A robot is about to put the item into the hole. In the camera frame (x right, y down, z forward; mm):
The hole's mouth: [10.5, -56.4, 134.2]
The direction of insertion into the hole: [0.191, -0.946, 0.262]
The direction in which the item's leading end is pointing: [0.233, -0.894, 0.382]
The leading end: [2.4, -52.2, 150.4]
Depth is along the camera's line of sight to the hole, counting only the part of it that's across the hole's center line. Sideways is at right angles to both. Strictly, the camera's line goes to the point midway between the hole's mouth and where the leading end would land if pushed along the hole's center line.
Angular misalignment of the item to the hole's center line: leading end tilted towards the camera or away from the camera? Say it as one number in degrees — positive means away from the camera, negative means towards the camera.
7

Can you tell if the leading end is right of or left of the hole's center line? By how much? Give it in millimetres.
left, 6.5 mm

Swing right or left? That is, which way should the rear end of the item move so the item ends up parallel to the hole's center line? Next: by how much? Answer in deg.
right, 3°

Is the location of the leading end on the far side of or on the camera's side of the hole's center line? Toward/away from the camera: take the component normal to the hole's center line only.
far side
